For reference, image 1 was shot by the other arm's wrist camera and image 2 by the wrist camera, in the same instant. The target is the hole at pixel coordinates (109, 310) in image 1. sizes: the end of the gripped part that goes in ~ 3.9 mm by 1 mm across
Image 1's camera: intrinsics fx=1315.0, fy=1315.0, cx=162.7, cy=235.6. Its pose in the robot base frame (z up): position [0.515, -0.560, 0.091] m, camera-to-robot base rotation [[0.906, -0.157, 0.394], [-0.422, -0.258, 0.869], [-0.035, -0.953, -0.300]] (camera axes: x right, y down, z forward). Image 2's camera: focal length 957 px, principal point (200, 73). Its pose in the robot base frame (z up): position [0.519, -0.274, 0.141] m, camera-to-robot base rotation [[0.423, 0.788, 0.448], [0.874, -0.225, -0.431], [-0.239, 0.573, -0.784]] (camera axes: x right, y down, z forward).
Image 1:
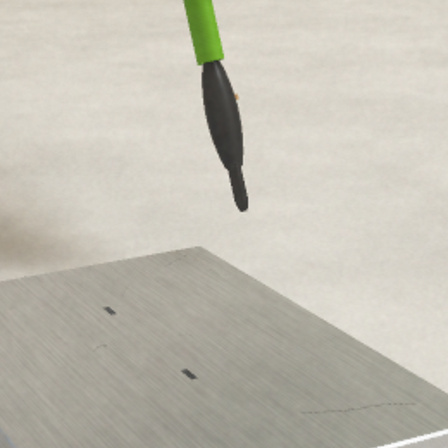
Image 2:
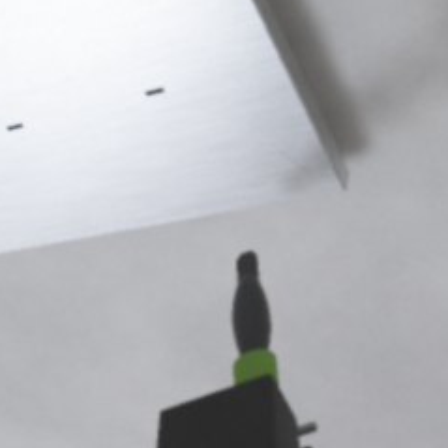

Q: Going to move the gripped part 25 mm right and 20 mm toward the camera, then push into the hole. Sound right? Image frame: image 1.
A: No. That move goes the wrong way. Tilt the gripped part's rear end 11 degrees right and 14 degrees toward the camera, pivoting on its tip. Move the gripped part 25 mm left and 20 mm toward the camera. Then guide it straight in.

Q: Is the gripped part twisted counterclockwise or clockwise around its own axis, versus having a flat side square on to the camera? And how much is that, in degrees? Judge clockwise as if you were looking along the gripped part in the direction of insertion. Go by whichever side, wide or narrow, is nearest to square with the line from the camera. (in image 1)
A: Hard to tell from this view: probably between 3 degrees counterclockwise and 42 degrees counterclockwise. A closer look or another angle would help.
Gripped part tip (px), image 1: (243, 211)
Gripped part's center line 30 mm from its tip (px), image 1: (209, 55)
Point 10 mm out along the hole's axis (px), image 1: (107, 257)
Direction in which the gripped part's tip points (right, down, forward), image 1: [0.22, 0.97, 0.06]
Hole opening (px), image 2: (154, 91)
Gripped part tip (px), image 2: (246, 252)
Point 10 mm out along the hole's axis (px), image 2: (138, 125)
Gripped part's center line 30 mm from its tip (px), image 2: (254, 368)
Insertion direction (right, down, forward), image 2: [0.24, -0.57, 0.78]
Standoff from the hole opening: 12 mm
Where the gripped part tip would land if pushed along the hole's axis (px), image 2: (258, 209)
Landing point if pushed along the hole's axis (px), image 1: (244, 269)

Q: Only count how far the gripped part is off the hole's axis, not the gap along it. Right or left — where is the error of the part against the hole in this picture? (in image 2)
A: Right
